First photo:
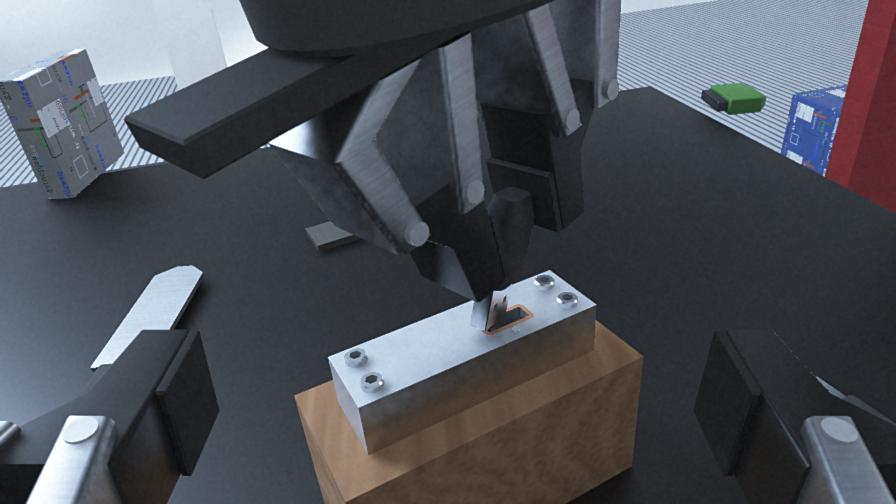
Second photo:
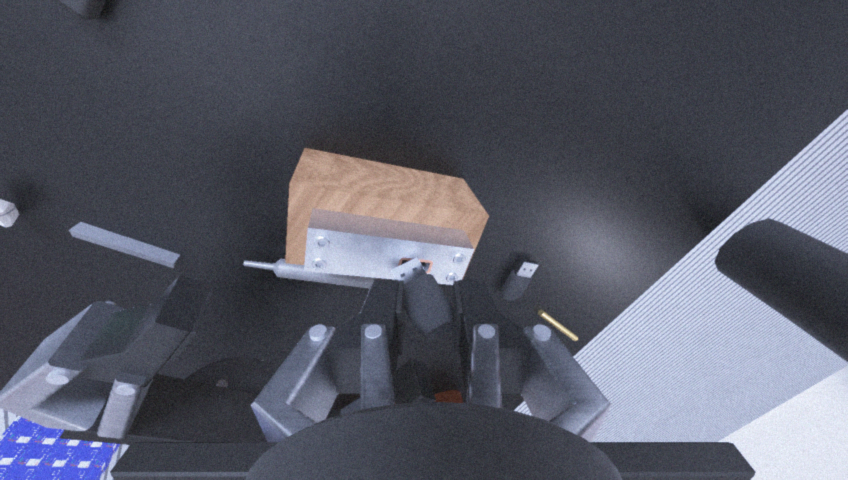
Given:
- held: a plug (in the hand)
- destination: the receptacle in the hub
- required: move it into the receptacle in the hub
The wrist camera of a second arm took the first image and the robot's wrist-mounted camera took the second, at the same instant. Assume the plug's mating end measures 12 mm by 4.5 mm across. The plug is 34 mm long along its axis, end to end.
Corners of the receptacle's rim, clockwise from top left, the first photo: (479,322), (519,306), (529,315), (489,332)
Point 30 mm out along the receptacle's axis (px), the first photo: (500,216)
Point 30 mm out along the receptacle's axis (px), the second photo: (428,319)
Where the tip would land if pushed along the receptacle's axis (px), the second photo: (404,264)
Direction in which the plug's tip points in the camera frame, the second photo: [-0.39, -0.57, 0.72]
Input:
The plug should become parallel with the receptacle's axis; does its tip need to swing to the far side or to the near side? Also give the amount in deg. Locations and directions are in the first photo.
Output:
Far side, 7°
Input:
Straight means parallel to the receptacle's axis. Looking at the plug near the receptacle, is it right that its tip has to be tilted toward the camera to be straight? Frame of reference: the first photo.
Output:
No
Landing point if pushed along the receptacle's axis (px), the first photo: (488,325)
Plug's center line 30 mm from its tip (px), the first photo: (509,209)
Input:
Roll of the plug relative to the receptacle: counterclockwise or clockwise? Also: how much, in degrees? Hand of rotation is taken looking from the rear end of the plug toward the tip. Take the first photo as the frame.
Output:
Counterclockwise, 31°
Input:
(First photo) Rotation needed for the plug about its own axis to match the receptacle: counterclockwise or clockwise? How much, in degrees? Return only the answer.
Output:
Clockwise, 31°
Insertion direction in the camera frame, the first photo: [0.08, 0.85, 0.52]
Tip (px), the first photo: (488,319)
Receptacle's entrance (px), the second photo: (415,265)
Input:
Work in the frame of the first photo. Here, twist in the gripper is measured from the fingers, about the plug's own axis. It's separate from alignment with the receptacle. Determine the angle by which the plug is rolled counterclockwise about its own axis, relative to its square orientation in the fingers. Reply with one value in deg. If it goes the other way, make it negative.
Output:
+14
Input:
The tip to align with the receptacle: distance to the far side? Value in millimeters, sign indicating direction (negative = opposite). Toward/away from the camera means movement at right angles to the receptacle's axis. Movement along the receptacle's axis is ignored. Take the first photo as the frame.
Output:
+2.1
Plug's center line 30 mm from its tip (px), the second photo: (435,321)
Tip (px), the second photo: (405,266)
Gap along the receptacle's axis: 1.8 mm
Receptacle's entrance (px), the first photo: (504,319)
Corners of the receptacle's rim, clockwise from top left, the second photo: (402,259), (430,262), (427,271), (399,268)
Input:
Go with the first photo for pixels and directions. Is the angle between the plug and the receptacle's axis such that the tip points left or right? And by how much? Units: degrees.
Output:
Left, 12°
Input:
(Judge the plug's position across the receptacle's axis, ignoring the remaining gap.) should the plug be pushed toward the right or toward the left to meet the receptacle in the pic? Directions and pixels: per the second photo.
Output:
toward the right
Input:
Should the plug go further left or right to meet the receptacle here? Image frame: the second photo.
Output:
right
